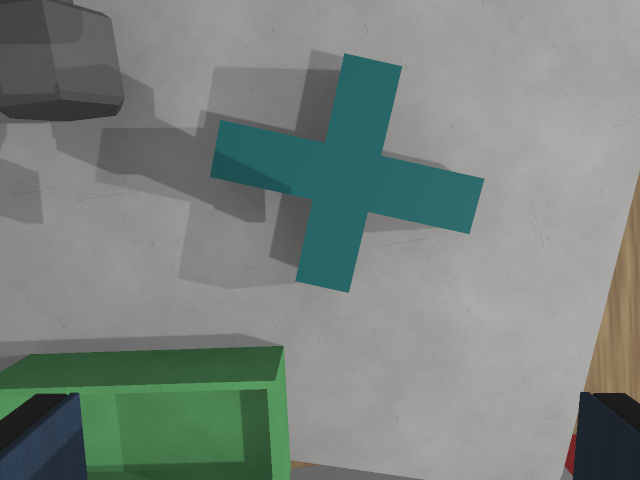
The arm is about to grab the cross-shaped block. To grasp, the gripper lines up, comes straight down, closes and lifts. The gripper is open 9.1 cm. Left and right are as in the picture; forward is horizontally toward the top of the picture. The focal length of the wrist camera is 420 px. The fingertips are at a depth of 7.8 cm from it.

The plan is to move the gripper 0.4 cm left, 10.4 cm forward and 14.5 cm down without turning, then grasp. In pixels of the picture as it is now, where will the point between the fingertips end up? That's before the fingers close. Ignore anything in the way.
(319, 68)

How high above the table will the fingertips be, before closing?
0.7 cm

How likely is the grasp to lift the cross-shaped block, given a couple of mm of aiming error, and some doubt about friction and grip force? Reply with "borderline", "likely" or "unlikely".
likely

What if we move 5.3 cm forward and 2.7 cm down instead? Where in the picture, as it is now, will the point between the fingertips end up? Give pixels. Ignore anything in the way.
(327, 166)

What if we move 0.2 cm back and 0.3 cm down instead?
(327, 451)

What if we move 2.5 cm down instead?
(327, 383)

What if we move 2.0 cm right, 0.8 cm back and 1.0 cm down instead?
(423, 455)

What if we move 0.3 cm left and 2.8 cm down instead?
(313, 378)
